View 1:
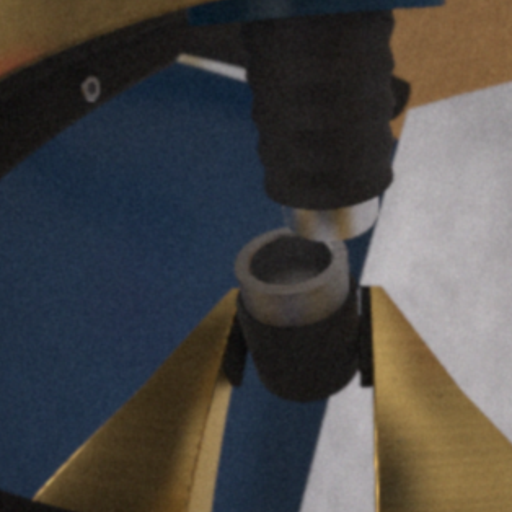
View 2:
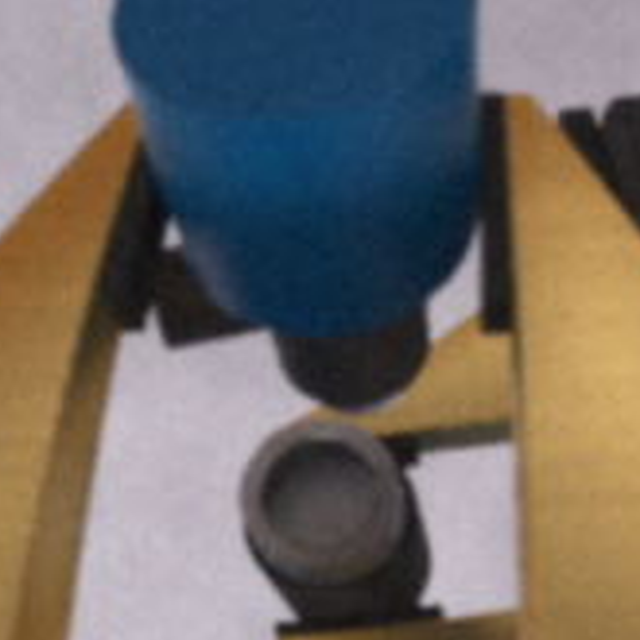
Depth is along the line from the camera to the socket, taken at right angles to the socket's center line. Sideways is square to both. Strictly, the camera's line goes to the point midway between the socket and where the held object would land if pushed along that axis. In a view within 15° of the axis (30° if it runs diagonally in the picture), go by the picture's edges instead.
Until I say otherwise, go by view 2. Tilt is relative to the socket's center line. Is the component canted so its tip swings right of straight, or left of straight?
Left
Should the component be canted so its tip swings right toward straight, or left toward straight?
Right
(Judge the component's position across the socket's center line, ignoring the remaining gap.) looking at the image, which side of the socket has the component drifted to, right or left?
right
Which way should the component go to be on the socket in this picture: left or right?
left
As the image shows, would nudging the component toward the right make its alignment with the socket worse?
Yes
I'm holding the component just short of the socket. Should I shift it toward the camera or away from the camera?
I should shift it toward the camera.
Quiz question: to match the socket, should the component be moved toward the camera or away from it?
Toward it
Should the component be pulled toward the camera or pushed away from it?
pulled
